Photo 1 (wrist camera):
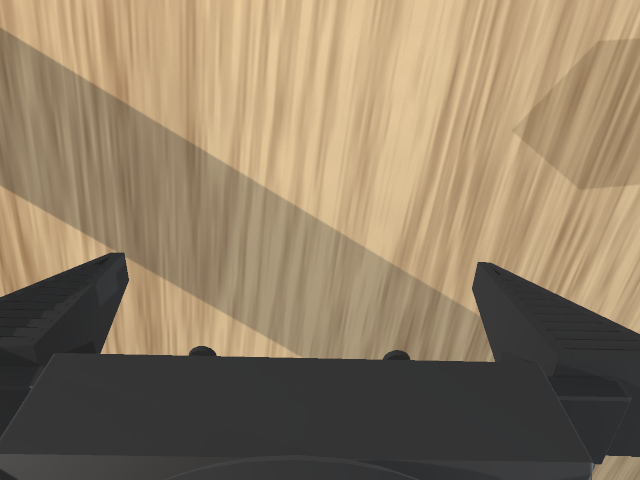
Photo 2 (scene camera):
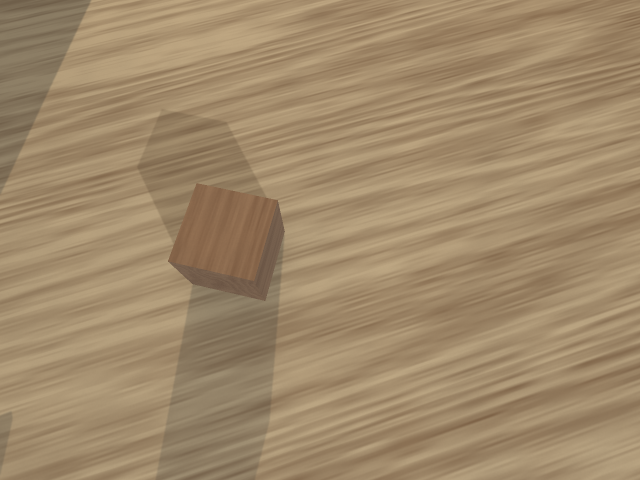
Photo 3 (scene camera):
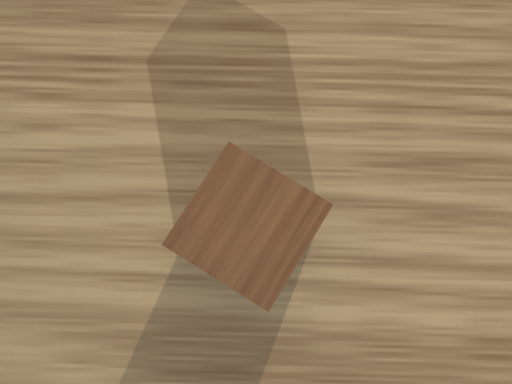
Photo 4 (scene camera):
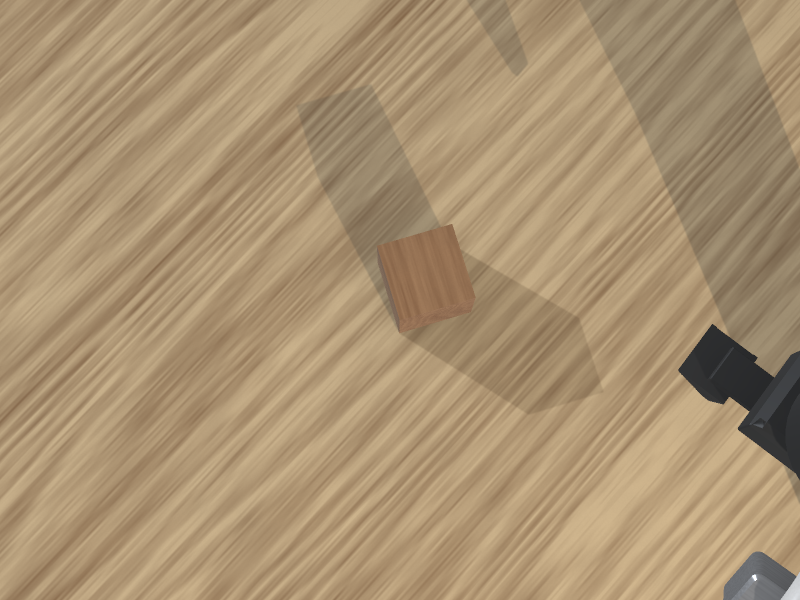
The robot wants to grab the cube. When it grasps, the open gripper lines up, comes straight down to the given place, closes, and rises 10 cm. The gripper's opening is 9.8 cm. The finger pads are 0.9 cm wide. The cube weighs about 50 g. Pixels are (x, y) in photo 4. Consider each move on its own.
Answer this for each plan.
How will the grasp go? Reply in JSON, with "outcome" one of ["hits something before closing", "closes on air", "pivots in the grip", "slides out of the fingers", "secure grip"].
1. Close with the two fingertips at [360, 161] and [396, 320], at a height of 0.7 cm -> {"outcome": "hits something before closing"}
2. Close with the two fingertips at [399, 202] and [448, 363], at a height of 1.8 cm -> {"outcome": "secure grip"}
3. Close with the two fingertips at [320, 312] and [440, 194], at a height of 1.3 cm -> {"outcome": "slides out of the fingers"}
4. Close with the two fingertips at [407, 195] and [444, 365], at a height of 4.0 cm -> {"outcome": "secure grip"}
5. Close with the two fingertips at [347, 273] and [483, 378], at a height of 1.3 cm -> {"outcome": "slides out of the fingers"}
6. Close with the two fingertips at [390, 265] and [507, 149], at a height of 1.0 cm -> {"outcome": "hits something before closing"}
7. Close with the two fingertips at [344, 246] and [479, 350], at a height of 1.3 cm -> {"outcome": "secure grip"}
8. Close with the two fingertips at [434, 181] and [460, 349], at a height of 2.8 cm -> {"outcome": "secure grip"}
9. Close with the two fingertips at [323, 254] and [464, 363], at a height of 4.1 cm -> {"outcome": "slides out of the fingers"}
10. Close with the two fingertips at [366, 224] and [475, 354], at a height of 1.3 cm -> {"outcome": "secure grip"}
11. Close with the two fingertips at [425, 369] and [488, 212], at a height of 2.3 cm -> {"outcome": "slides out of the fingers"}
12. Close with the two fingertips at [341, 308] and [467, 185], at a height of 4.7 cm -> {"outcome": "closes on air"}
